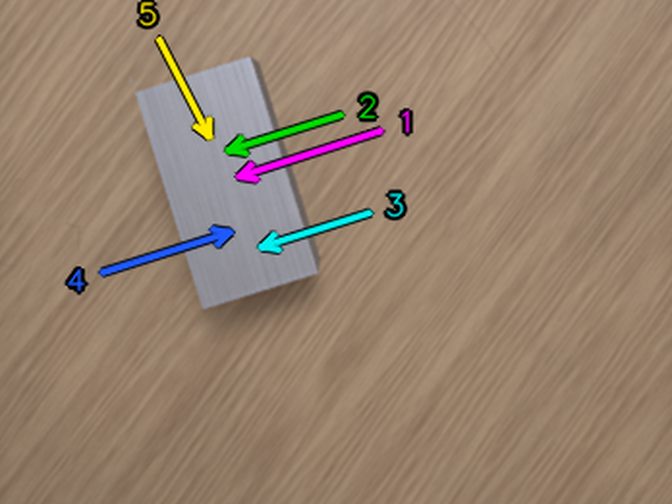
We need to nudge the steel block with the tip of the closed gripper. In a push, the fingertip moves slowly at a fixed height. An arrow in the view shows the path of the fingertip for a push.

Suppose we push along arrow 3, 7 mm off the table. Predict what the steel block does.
It slides, and turns clockwise by about 35° (seen from above).

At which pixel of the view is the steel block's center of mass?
(232, 179)

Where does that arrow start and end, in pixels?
From (369, 213) to (261, 246)
